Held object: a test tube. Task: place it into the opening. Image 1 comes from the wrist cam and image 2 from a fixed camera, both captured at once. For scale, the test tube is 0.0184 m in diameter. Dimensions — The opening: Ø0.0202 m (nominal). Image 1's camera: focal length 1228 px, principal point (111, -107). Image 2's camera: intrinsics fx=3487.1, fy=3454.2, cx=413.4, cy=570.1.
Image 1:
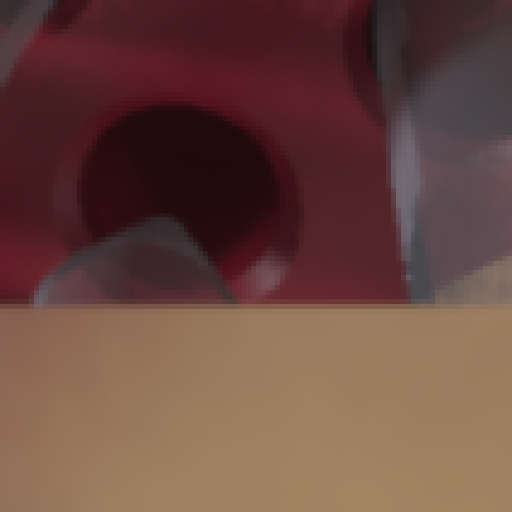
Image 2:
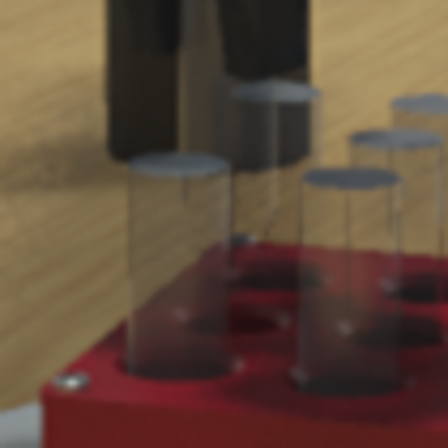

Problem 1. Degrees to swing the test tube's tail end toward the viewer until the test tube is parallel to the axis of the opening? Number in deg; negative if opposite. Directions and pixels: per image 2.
0.0

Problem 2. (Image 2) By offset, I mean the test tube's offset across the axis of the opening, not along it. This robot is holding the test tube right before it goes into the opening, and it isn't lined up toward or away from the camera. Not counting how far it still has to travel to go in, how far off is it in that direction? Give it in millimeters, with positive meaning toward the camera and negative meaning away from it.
-0.9 mm
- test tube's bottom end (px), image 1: (162, 239)
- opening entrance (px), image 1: (176, 209)
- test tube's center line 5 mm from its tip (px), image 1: (155, 268)
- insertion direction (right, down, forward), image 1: [0.16, -0.24, 0.96]
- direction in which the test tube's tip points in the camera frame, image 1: [0.16, -0.24, 0.96]
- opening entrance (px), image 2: (229, 317)
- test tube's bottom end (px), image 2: (230, 291)
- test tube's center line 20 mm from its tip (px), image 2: (230, 192)
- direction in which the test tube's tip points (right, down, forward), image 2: [-0.01, 0.94, 0.34]
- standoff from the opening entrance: 5.1 mm
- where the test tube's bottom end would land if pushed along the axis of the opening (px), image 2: (230, 316)
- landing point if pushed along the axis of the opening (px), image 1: (168, 213)
